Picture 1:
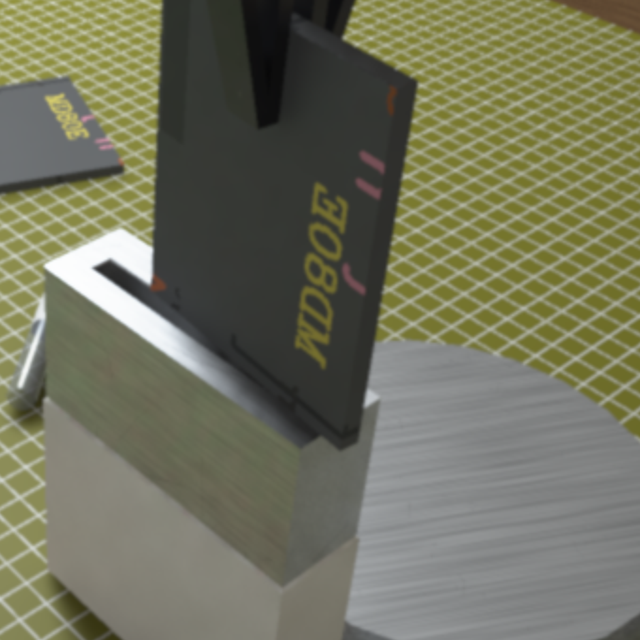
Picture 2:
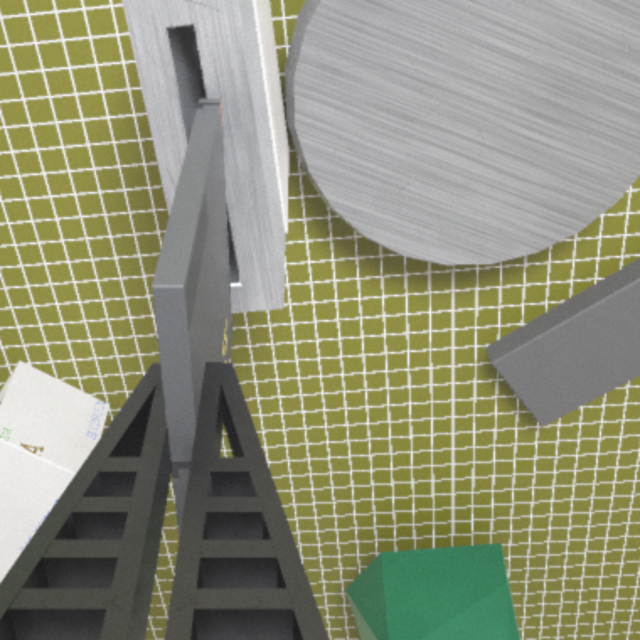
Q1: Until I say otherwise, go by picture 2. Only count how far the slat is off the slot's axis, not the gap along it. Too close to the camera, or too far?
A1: Too far.
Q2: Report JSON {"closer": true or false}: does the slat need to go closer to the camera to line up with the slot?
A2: {"closer": true}
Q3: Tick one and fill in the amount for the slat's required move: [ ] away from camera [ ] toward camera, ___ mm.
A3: Toward camera, 13.0 mm
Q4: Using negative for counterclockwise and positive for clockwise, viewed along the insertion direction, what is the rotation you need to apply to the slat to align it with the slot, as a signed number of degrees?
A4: -7°
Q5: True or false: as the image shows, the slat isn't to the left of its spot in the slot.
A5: True
